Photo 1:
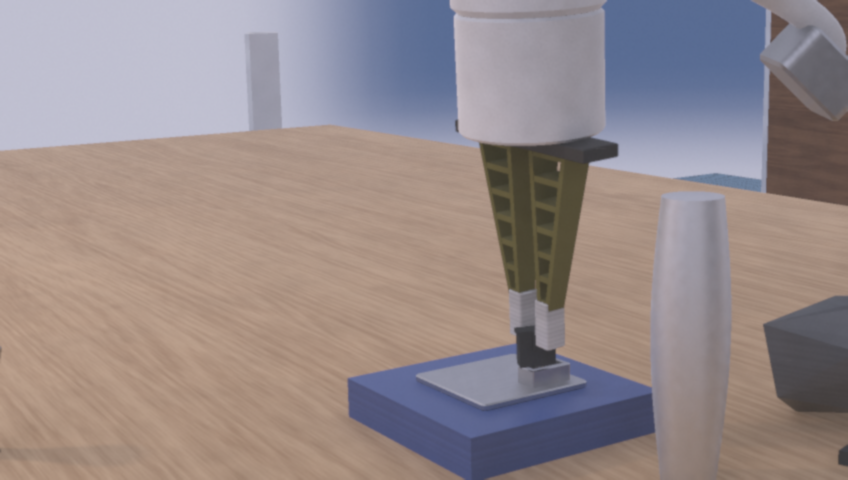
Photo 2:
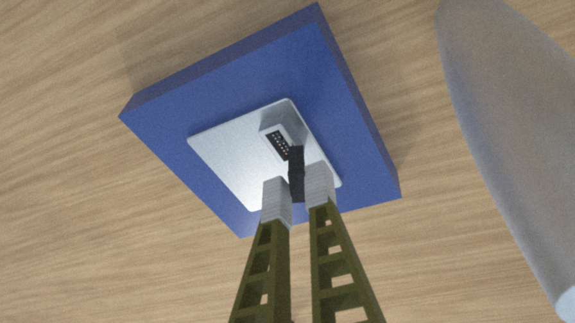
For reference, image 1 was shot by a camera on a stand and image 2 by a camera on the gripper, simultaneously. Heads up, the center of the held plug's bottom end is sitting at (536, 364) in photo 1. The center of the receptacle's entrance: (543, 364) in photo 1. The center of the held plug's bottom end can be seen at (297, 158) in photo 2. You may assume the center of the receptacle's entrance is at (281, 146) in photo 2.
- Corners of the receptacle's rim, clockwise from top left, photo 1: (524, 365), (553, 359), (563, 362), (533, 369)
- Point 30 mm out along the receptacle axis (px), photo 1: (543, 302)
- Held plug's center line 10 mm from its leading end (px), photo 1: (535, 343)
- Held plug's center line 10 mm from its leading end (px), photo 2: (297, 175)
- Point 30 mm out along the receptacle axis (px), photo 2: (273, 196)
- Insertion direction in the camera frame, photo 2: [0.09, -0.69, 0.72]
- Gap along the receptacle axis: 2 mm
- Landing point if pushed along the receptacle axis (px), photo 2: (297, 155)
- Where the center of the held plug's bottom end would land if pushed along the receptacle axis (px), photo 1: (536, 369)
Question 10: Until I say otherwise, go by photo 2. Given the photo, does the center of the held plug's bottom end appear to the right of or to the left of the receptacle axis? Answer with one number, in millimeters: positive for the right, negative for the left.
8
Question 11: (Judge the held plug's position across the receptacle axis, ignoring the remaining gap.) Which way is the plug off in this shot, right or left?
It's off to the right.
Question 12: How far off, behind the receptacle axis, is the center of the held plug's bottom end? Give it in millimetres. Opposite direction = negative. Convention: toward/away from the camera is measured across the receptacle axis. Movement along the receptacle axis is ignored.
4
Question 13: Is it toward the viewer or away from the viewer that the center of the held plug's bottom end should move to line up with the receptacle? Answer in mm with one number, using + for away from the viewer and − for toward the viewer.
-4
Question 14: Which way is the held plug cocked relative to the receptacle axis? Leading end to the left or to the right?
Left
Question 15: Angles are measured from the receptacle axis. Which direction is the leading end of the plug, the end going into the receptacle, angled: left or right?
left
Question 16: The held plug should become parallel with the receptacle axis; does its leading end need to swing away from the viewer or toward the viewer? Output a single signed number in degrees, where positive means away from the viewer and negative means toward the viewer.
1
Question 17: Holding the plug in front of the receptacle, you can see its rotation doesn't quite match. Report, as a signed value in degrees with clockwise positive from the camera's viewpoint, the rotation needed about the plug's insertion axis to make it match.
-23 degrees
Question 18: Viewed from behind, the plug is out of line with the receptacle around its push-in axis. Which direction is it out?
Clockwise
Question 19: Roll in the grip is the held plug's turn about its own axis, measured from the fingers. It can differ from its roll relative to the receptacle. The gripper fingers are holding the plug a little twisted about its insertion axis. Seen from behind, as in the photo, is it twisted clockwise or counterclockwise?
Clockwise
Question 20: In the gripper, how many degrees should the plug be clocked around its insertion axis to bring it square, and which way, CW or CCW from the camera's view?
23° CCW
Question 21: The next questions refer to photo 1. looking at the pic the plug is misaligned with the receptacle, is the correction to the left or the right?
to the right
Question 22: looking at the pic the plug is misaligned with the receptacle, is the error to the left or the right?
to the left
